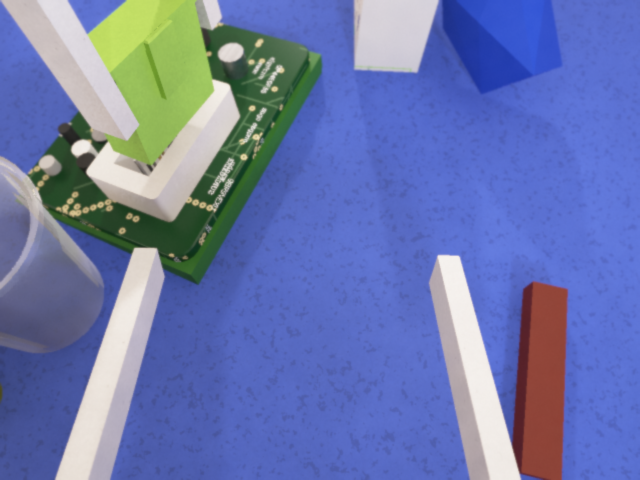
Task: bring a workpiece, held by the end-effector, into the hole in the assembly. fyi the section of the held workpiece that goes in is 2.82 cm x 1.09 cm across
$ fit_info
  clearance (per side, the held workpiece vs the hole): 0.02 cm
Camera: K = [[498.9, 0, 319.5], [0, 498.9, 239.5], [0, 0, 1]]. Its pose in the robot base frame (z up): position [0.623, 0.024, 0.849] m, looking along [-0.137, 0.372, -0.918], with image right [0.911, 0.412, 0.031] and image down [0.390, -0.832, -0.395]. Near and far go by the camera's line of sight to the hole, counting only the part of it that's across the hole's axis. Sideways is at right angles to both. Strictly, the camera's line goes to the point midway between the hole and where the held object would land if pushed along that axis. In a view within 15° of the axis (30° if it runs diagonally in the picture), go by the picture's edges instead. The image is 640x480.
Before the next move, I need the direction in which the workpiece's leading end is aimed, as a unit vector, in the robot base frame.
[0.10, -0.14, -0.98]
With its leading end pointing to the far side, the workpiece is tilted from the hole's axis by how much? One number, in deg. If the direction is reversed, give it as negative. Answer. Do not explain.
-3
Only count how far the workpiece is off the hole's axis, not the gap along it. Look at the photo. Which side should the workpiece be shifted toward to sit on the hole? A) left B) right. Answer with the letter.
A
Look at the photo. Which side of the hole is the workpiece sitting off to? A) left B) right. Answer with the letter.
B
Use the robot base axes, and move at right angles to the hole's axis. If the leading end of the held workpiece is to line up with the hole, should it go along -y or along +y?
+y
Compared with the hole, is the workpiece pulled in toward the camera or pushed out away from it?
Pulled in
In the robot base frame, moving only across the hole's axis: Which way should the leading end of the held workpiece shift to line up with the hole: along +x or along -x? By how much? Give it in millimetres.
6 mm -x
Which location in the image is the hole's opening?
(160, 128)
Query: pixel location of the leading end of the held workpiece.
(166, 120)
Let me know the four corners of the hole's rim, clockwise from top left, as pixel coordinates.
(171, 84), (205, 94), (148, 176), (113, 163)
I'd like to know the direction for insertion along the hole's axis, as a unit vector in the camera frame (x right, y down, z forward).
[0.09, 0.44, 0.89]
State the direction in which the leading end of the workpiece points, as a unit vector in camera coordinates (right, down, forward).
[0.00, 0.55, 0.84]
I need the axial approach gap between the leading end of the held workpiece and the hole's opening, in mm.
7
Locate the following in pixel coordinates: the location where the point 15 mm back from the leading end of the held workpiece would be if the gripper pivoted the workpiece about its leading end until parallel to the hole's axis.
(142, 76)
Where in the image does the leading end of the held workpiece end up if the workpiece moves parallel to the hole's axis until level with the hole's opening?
(175, 137)
